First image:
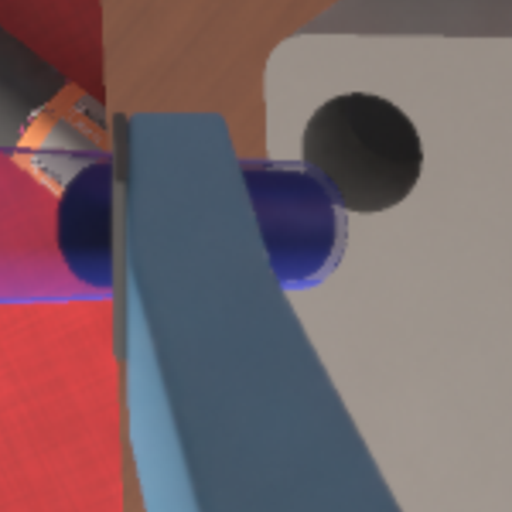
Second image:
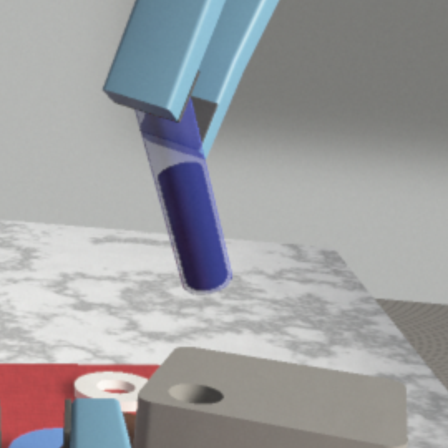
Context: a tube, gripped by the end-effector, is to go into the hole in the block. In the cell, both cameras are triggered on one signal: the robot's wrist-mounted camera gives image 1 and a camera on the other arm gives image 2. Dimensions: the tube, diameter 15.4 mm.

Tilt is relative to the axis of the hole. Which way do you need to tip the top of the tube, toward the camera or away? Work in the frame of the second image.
away
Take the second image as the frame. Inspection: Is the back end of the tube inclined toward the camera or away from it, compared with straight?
The back end is inclined 18° toward the camera.
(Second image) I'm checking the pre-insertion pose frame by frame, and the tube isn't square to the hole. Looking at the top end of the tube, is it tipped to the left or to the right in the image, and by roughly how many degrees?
To the left, about 17°
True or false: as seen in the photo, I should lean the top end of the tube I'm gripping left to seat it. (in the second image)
False
